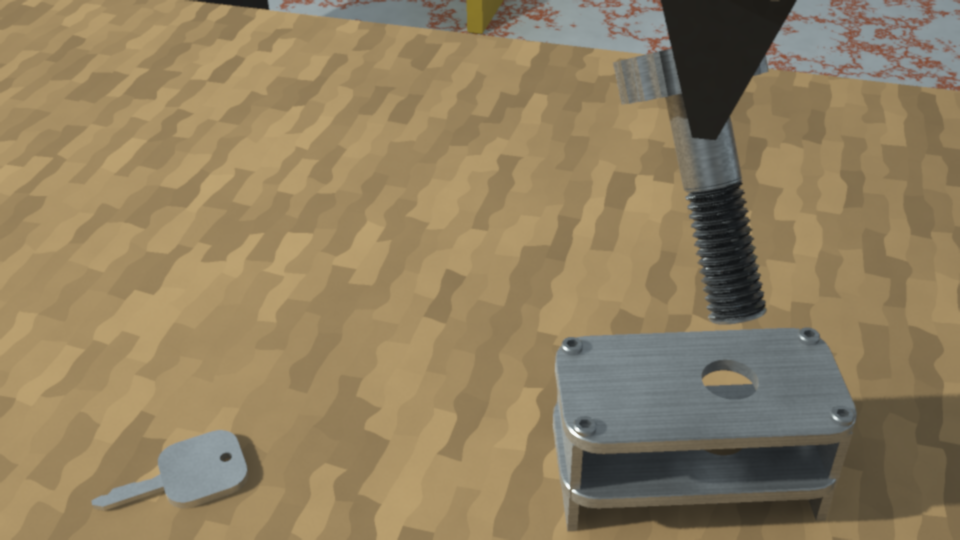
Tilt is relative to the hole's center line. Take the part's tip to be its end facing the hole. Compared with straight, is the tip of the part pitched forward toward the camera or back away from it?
The tip is pitched forward toward the camera.
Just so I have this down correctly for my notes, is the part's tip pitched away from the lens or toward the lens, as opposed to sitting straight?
Toward
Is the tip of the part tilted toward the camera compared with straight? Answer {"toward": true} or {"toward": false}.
{"toward": true}
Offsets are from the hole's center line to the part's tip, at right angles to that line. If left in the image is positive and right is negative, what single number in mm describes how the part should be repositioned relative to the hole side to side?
-1.0 mm
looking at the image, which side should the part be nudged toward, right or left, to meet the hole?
right
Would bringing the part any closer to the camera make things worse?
Yes
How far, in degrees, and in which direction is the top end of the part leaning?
20° to the left
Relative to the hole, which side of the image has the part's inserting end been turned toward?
Right
